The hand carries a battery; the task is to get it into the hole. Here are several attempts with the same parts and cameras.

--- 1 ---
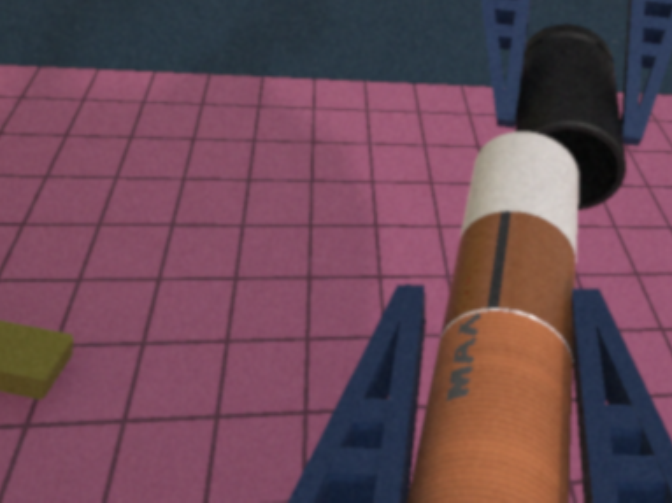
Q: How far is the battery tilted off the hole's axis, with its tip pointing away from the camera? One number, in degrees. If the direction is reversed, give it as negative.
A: 0
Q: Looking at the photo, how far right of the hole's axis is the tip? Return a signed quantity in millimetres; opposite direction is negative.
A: -6
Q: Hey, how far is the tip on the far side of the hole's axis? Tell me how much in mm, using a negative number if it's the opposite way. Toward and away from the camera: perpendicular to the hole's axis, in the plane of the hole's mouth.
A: -8
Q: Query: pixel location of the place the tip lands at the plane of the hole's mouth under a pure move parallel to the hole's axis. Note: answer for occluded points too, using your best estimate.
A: [528, 124]
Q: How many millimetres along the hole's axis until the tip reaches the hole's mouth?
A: 10 mm

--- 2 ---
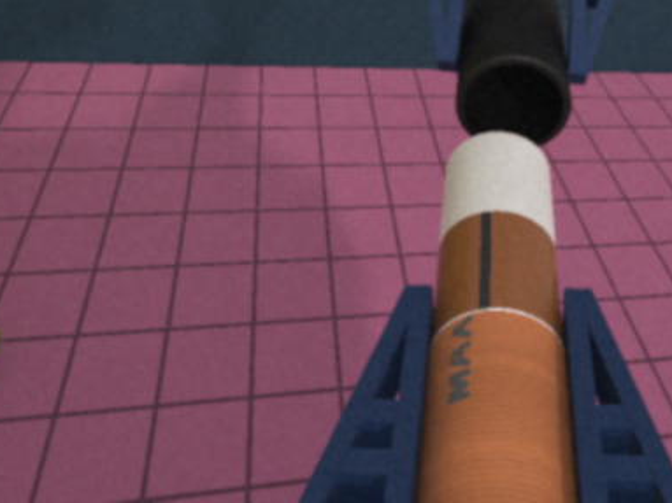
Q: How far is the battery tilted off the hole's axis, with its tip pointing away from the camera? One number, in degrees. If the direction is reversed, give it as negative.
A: 0
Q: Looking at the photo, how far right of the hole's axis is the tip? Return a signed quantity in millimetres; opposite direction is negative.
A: -2
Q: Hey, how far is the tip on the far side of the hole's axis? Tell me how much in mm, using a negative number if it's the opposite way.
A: 4
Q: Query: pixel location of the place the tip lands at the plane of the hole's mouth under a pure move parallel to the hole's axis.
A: [497, 129]
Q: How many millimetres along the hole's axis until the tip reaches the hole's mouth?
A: 9 mm

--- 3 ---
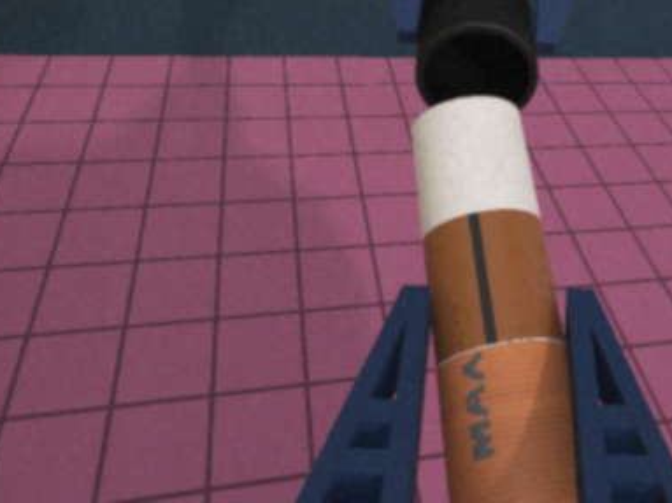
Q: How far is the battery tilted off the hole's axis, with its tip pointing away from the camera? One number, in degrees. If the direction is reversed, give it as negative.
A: -25
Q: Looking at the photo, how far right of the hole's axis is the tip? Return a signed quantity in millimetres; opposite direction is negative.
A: -1
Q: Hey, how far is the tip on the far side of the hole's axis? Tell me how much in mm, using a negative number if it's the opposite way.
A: 3
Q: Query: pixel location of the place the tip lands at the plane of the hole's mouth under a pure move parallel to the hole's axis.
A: [465, 92]
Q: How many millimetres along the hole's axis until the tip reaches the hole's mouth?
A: 6 mm

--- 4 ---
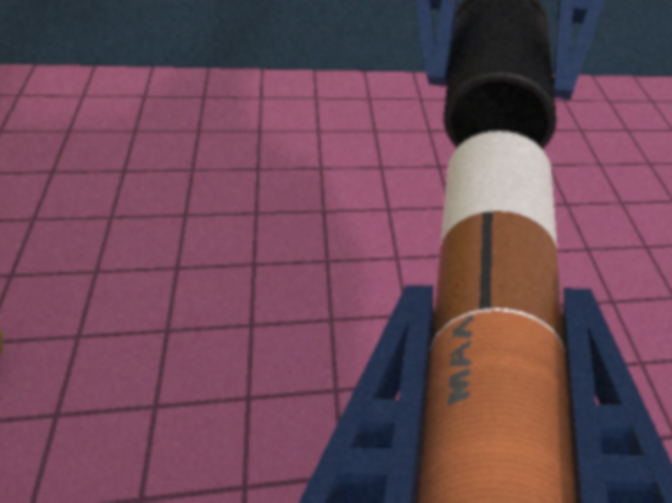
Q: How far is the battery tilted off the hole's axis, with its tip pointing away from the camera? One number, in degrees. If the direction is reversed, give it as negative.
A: 0
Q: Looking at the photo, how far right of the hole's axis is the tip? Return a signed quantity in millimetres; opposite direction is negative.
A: 0
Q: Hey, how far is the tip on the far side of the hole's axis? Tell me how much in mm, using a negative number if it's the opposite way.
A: 0
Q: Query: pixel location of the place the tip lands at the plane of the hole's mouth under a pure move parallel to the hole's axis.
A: [499, 121]
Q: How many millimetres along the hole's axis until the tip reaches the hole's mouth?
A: 11 mm

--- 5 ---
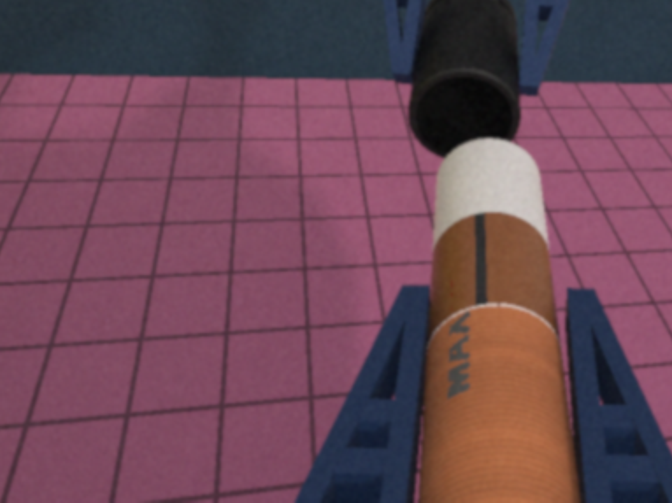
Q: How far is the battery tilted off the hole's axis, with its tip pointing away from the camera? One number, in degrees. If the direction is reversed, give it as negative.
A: 3
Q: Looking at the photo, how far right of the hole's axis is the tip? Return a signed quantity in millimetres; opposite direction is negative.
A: 4
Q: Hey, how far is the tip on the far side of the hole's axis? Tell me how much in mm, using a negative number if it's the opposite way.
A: 2
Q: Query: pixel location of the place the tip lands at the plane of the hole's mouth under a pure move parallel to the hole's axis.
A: [489, 127]
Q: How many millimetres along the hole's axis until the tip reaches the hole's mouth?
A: 11 mm
